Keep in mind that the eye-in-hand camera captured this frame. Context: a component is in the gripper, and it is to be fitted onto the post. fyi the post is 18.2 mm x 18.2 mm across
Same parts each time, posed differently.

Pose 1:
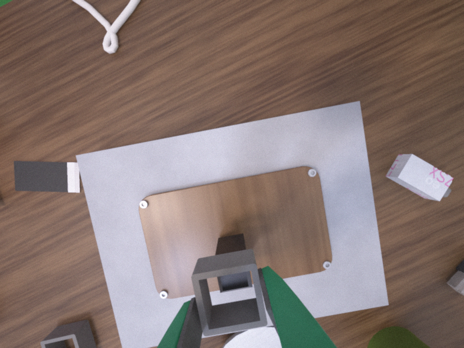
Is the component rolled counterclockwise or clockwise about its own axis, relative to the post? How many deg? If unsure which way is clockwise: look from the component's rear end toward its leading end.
0°
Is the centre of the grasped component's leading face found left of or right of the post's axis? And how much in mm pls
Left, 1.8 mm
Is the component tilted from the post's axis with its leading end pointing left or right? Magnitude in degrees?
0°
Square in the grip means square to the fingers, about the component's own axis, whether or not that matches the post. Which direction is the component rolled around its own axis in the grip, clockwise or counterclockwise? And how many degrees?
Clockwise, 14°
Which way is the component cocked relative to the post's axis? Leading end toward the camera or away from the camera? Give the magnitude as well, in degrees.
0°

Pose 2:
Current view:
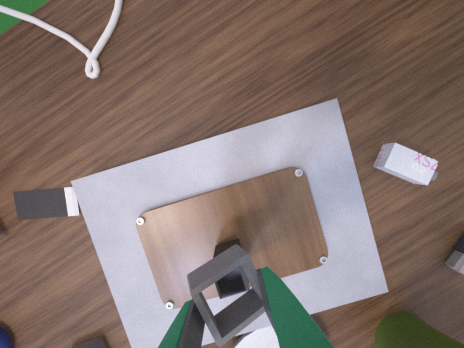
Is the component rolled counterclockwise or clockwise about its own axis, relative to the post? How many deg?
Counterclockwise, 8°
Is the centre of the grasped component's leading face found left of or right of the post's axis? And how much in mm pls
Left, 3.3 mm
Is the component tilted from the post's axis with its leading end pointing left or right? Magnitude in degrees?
Left, 19°
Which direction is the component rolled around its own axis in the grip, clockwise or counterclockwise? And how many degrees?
Clockwise, 1°
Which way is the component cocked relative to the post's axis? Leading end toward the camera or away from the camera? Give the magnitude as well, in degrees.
Away, 6°

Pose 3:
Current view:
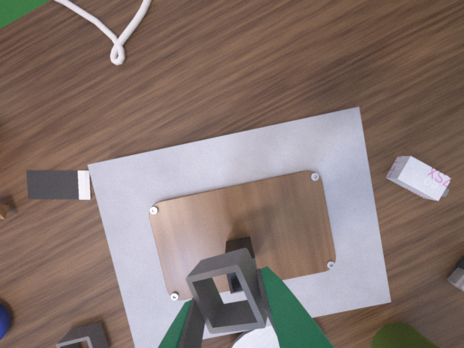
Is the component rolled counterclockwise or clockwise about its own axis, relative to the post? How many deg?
Counterclockwise, 13°
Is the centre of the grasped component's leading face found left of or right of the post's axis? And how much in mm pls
Left, 5.2 mm
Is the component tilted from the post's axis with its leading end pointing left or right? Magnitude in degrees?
Right, 19°
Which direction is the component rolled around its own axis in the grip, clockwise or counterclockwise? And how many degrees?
Clockwise, 1°
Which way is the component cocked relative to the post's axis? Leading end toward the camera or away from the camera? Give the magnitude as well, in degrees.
Toward, 4°

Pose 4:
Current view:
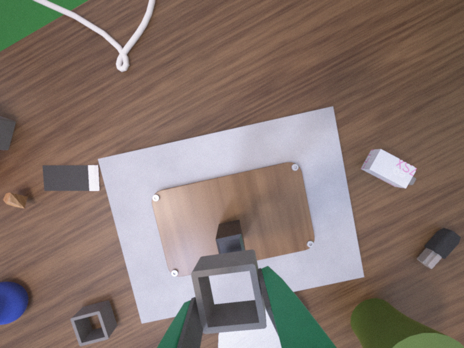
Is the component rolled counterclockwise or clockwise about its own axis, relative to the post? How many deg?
Clockwise, 2°
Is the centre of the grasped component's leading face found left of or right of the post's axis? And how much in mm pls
Right, 0.6 mm
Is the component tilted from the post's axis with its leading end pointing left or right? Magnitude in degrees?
Right, 6°
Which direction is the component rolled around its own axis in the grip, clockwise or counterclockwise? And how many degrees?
Clockwise, 14°
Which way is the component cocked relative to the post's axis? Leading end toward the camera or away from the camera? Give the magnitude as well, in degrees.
Away, 1°

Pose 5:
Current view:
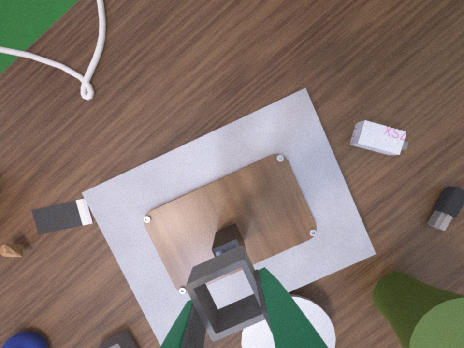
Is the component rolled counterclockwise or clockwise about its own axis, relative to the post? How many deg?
0°
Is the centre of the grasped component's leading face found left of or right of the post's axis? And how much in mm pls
0.0 mm
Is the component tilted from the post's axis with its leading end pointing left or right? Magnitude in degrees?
0°
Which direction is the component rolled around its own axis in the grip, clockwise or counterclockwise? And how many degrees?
0°
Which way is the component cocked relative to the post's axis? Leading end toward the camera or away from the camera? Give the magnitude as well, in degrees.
0°

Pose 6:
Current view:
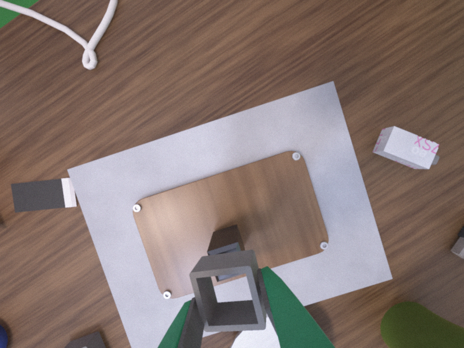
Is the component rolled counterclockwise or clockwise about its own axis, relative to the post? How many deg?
Clockwise, 4°
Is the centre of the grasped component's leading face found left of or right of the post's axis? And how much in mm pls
Right, 3.4 mm
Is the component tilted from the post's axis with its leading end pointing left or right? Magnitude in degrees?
Right, 12°
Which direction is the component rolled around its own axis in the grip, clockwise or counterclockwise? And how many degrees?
Clockwise, 11°
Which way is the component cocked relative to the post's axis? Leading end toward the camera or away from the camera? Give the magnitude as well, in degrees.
Toward, 4°
